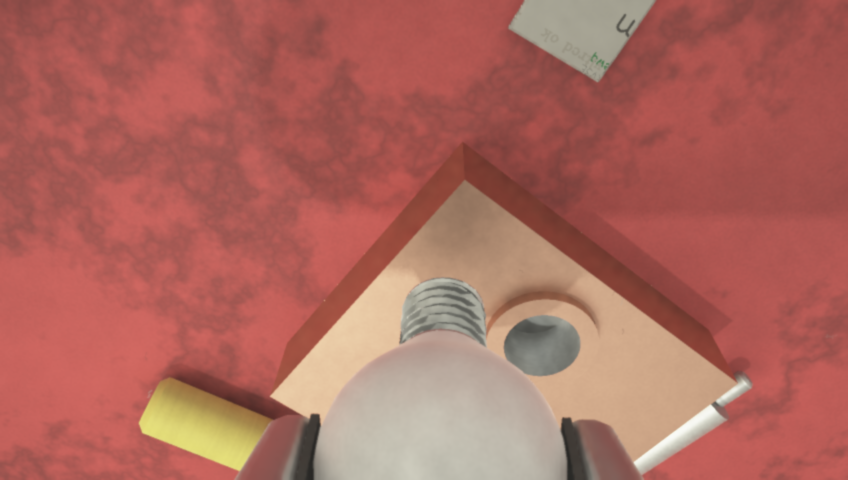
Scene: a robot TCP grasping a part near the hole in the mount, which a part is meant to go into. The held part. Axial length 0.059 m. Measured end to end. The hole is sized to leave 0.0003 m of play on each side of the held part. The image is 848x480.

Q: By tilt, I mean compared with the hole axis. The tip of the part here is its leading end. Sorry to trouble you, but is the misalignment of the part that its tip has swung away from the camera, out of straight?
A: No

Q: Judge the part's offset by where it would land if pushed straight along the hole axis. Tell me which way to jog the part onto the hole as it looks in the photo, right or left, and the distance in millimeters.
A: Right, 20.1 millimeters

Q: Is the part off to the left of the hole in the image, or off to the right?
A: It's off to the left.

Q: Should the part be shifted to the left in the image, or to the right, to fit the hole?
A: It should be shifted to the right.

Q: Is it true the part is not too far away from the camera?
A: Yes

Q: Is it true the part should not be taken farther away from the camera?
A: No

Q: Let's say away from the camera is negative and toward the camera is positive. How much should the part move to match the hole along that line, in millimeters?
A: -22.1 mm
